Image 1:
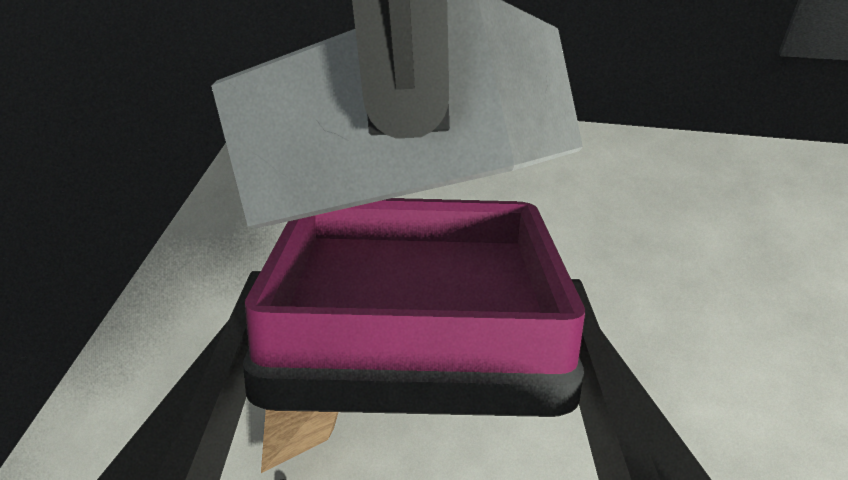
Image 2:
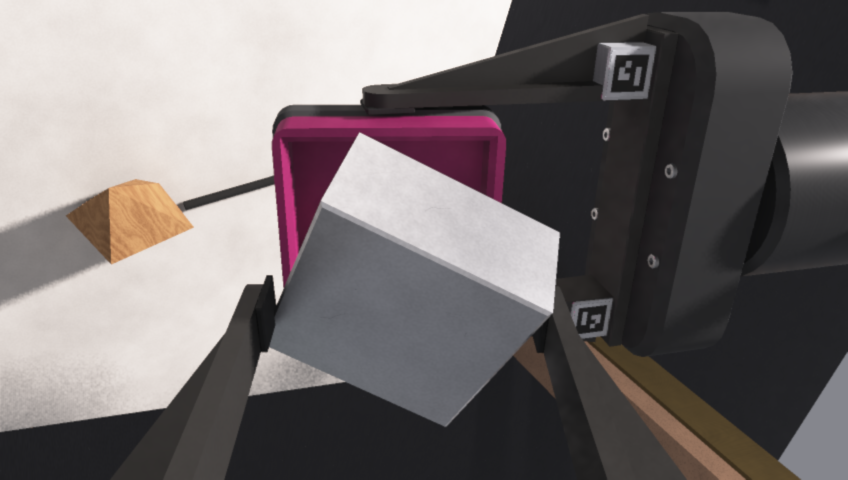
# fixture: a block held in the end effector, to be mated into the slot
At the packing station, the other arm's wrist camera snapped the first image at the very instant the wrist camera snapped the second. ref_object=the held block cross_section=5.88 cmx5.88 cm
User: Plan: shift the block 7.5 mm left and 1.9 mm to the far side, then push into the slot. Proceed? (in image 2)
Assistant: Not yet. Swing the block's back end 19° right and 13° to the near side, pivoting on its leading end. Roll it 24° counterclockwise, as seen from its back end. Then make that move, and slide it straight in.
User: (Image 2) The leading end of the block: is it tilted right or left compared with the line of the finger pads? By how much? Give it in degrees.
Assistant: right, 13°
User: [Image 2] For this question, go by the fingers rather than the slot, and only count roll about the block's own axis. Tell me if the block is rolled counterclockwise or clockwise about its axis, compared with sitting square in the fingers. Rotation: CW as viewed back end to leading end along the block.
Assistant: clockwise
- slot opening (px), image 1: (417, 245)
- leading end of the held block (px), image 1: (431, 186)
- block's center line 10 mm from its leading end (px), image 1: (421, 143)
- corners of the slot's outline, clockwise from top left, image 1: (314, 201), (521, 206), (562, 308), (267, 301)
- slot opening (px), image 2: (390, 235)
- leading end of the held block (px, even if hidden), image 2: (418, 251)
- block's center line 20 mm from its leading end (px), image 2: (402, 300)
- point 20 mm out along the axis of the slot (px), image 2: (394, 264)
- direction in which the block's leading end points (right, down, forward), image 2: [0.21, -0.63, 0.75]
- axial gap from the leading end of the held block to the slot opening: 18.0 mm
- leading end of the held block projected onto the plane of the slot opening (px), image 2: (413, 226)
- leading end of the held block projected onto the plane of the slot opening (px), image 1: (428, 257)
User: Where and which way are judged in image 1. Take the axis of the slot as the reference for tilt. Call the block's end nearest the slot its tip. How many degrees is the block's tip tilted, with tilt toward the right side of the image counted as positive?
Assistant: 15°
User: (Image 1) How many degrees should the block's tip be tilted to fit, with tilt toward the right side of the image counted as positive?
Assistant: -15°
